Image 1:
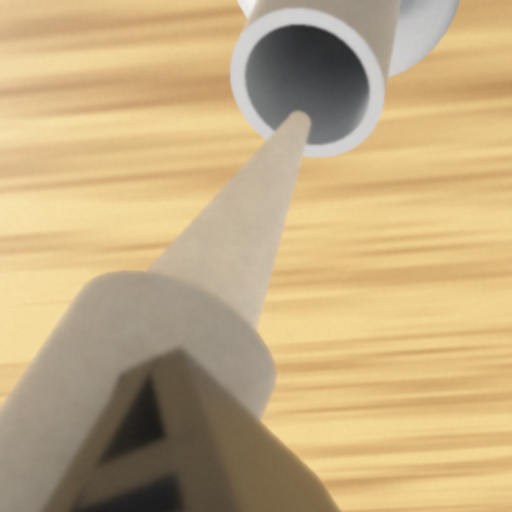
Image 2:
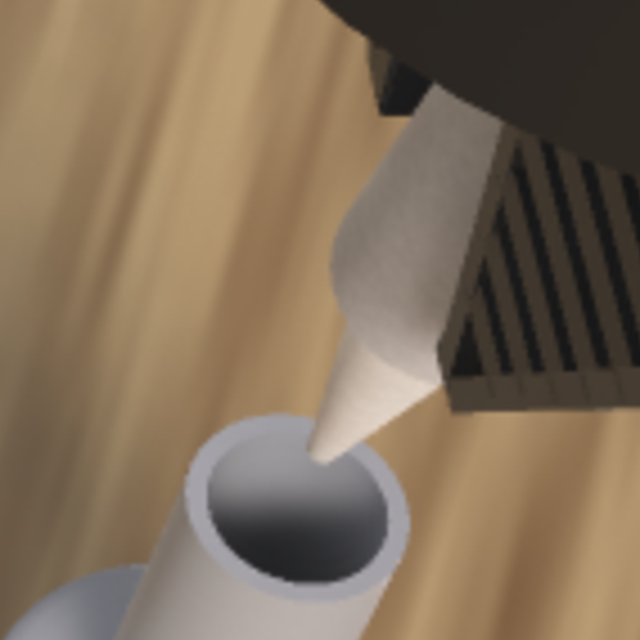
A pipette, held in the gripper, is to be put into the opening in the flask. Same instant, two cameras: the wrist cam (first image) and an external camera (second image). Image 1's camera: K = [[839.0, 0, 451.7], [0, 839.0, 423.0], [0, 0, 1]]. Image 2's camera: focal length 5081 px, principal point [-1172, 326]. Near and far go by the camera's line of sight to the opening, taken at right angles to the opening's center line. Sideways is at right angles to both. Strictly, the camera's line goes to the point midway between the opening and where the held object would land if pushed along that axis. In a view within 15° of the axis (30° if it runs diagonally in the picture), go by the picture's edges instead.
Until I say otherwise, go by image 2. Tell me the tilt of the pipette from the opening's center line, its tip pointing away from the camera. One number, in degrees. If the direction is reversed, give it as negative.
9.6
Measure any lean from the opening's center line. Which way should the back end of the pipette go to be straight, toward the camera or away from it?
Away from the camera, by 9.6°.
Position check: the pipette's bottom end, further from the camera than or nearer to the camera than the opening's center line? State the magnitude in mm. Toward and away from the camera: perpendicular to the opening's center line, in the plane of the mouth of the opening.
Further, 0.3 mm
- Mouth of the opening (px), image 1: [307, 87]
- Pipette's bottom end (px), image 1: [300, 120]
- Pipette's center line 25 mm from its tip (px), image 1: [204, 298]
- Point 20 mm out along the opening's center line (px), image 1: [274, 195]
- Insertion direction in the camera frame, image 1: [0.03, -0.74, 0.68]
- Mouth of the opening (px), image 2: [297, 507]
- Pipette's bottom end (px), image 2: [322, 449]
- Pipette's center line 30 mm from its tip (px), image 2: [448, 281]
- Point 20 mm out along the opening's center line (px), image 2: [370, 354]
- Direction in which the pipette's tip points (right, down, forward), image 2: [0.00, 0.38, 0.92]
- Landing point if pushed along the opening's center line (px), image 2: [296, 502]
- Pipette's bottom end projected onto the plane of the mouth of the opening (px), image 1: [310, 86]
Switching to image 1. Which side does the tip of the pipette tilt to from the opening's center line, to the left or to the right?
Right
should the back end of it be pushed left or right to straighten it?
right
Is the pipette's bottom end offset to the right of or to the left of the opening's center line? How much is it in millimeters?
Right, 0.2 mm
